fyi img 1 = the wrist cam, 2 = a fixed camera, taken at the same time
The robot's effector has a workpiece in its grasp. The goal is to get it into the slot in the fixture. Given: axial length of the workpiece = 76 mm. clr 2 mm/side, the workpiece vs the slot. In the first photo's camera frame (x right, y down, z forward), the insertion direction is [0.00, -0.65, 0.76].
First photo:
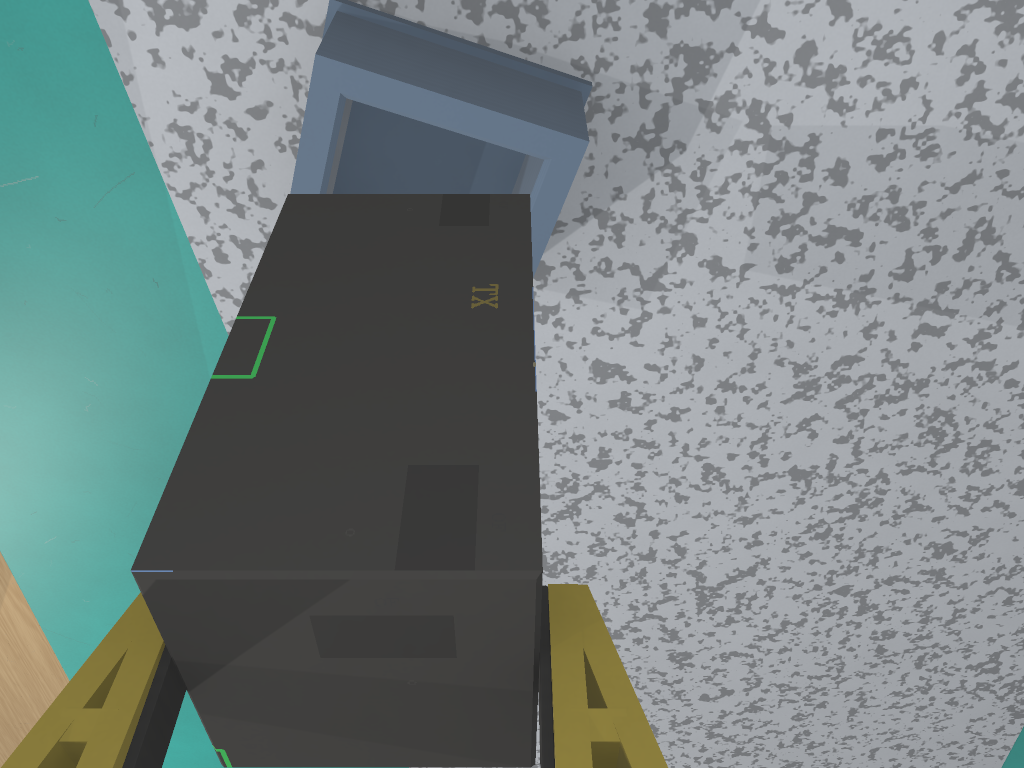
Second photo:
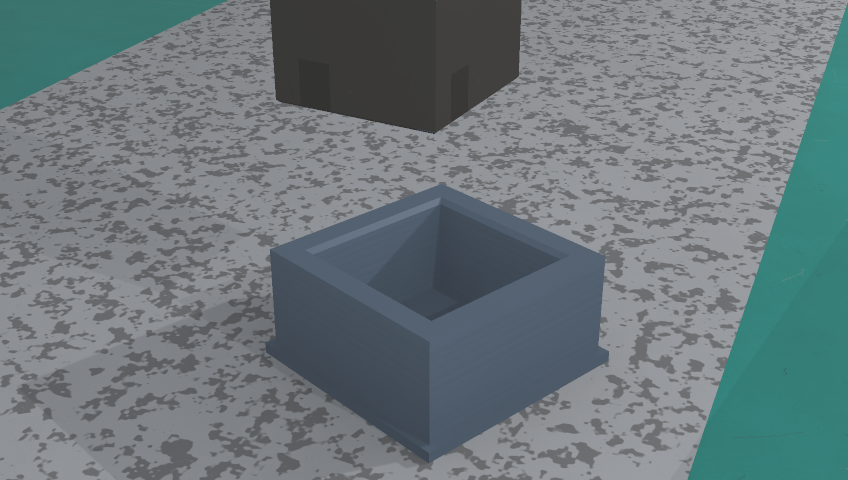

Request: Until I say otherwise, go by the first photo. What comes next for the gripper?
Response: Roll the workpiece 18° clockwise, as seen from its back end. Shift the workpiece 1.5 mm left and 10.9 mm away from the camera. Then guide it straight in.
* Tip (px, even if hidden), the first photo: (418, 292)
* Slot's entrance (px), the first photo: (421, 219)
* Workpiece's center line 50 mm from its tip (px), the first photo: (386, 505)
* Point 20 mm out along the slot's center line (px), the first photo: (413, 267)
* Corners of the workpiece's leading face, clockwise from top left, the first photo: (293, 195), (526, 195), (524, 374), (326, 374)
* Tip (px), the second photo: (400, 90)
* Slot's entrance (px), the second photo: (436, 252)
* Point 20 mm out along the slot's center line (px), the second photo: (437, 177)
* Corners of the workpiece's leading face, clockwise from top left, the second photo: (280, 102), (372, 54), (514, 79), (434, 134)
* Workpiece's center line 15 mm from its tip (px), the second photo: (399, 24)
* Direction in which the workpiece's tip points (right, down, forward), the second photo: [0.00, 0.89, 0.46]
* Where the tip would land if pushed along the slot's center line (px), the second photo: (402, 266)
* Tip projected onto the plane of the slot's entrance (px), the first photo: (435, 176)
